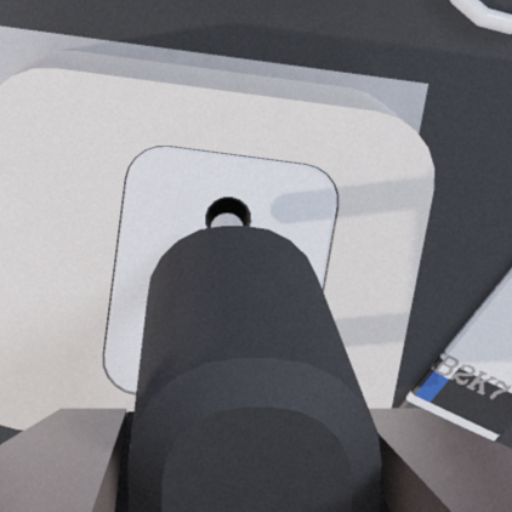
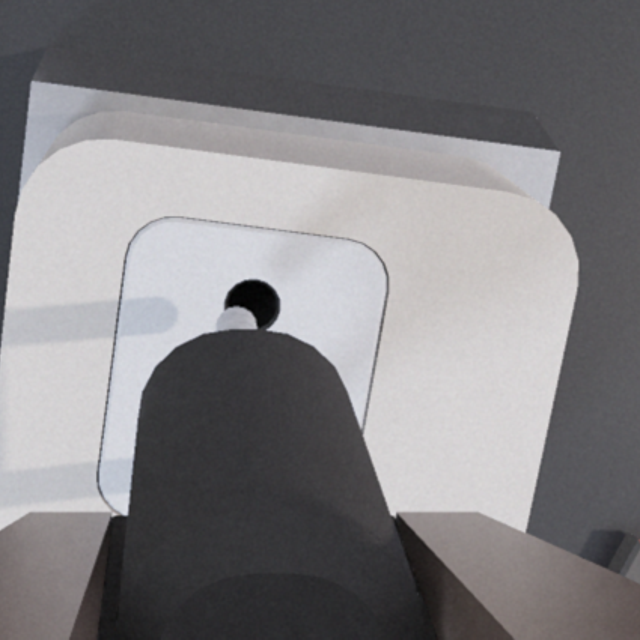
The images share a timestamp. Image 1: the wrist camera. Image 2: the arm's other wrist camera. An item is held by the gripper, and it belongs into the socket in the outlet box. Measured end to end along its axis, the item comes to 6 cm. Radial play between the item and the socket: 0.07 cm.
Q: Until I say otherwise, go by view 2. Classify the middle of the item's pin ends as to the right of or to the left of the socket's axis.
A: Left
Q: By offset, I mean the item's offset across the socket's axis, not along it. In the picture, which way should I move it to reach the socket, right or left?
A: right
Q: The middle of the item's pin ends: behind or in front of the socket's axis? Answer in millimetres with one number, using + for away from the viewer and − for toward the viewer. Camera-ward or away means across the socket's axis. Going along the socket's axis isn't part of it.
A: 0
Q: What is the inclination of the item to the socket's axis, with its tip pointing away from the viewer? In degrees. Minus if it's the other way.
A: 0
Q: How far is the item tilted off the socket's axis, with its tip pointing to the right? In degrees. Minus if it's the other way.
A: 0
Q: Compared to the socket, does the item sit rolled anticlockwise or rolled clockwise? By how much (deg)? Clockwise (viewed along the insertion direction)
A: Anticlockwise, 8 degrees
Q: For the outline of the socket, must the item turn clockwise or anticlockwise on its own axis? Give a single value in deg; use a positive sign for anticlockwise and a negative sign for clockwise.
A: -8
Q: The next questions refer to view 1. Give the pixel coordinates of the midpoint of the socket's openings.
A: (218, 282)
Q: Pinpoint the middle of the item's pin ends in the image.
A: (226, 295)
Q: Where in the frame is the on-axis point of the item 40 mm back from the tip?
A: (241, 440)
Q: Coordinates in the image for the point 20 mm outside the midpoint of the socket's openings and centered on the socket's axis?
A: (223, 338)
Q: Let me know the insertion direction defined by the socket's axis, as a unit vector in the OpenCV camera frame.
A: [0.00, -0.22, 0.98]
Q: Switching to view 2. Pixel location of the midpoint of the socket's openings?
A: (240, 384)
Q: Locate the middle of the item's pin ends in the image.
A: (235, 406)
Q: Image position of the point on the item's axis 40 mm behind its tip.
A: (254, 599)
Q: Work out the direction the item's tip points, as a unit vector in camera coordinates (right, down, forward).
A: [0.00, -0.22, 0.98]
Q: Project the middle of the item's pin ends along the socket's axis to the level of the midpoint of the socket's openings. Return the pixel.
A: (233, 387)
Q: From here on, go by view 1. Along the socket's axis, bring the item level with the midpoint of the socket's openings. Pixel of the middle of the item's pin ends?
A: (224, 280)
